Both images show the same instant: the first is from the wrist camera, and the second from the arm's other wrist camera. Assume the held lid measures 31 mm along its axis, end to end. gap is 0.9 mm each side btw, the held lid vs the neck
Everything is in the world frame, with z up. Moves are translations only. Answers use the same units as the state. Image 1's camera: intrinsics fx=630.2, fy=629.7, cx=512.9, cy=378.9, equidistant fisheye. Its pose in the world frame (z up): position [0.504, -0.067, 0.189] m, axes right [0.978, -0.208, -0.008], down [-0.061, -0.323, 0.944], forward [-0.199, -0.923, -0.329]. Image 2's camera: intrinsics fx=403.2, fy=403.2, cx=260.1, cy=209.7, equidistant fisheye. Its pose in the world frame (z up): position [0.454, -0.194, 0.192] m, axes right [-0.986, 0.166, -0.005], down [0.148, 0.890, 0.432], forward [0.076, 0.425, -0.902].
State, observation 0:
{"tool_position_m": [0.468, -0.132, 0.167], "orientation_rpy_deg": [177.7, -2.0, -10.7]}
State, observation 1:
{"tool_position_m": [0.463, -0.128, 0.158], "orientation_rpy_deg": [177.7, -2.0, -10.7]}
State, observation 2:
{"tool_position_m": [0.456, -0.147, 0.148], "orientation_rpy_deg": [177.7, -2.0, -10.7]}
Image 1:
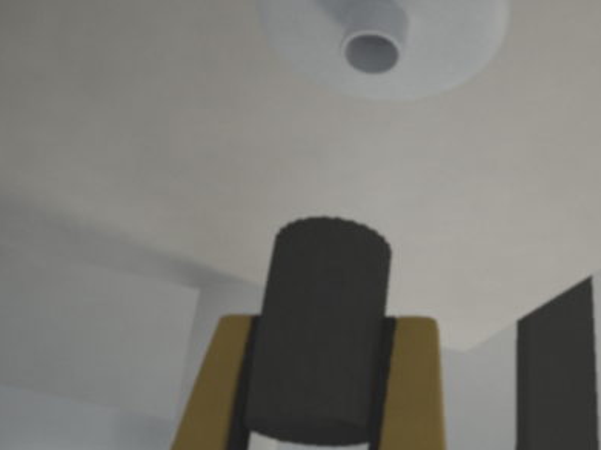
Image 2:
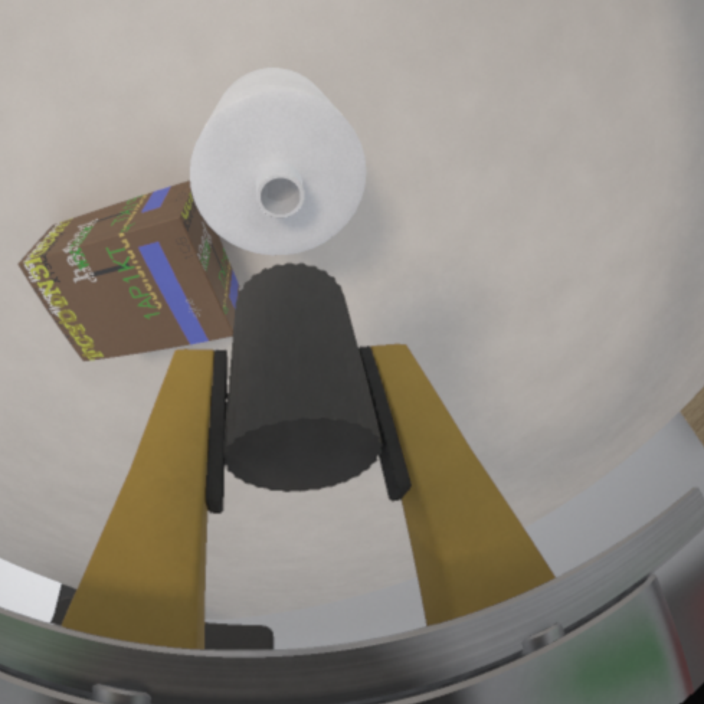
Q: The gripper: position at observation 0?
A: [0.468, -0.132, 0.167]

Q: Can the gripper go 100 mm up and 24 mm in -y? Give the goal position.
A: [0.456, -0.171, 0.248]

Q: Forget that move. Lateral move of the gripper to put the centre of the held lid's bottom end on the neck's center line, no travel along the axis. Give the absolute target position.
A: [0.456, -0.148, 0.148]
